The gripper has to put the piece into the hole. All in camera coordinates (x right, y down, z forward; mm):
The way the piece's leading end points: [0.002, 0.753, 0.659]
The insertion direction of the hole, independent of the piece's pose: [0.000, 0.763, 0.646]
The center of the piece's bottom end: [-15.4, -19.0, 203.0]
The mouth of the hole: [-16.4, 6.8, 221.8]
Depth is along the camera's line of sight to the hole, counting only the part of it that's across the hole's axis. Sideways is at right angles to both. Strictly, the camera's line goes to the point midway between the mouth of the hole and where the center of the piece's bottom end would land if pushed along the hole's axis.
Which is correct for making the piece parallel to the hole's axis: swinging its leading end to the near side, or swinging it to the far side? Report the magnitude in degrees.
1° to the near side

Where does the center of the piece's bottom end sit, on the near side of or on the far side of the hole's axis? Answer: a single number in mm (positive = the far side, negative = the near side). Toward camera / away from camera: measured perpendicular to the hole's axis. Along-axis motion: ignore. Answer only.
2.2

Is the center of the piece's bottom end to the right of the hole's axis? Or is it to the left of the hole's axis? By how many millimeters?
1.2 mm right
